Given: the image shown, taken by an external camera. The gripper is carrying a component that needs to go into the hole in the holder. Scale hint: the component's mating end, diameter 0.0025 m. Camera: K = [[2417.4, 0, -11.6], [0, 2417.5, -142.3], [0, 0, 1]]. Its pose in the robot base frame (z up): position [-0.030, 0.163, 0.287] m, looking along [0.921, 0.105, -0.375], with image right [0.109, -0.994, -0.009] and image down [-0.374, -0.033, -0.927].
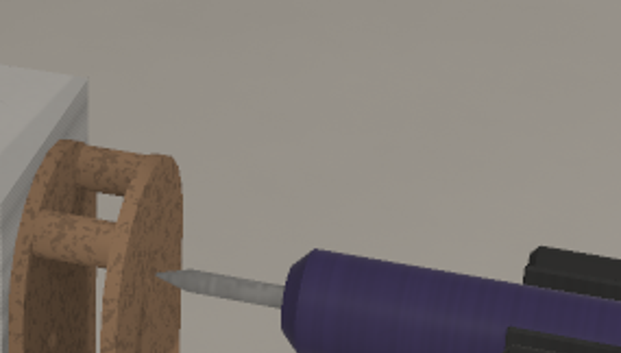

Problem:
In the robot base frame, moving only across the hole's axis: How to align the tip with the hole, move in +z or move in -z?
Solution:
-z
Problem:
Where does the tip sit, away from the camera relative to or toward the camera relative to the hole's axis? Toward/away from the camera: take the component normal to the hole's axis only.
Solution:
Toward
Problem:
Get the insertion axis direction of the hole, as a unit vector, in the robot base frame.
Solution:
[0.23, 0.97, 0.00]
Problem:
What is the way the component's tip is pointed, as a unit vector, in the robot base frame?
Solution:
[0.23, 0.97, 0.00]
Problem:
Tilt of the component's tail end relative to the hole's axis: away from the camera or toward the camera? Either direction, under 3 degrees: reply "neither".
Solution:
neither
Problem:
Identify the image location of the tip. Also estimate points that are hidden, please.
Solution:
(156, 274)
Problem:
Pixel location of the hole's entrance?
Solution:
(151, 271)
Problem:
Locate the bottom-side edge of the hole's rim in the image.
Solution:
(149, 286)
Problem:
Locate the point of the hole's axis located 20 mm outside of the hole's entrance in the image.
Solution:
(333, 304)
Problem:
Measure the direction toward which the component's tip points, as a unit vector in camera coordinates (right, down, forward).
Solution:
[-0.94, -0.12, 0.32]
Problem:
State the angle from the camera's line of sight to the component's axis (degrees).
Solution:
77
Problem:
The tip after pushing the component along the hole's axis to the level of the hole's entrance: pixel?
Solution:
(147, 272)
